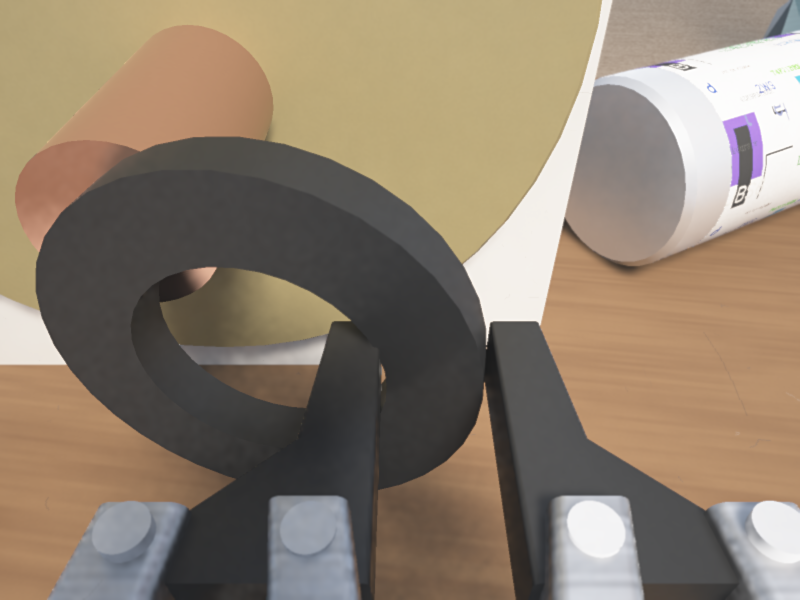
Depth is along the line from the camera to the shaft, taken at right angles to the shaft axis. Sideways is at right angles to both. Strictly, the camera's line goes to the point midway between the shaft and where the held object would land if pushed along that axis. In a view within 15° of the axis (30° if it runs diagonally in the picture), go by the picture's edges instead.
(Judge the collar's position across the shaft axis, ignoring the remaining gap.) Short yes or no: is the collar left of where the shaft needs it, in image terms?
No

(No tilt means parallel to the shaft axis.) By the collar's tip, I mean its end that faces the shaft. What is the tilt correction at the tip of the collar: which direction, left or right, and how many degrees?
Left, 8°

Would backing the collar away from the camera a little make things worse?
Yes
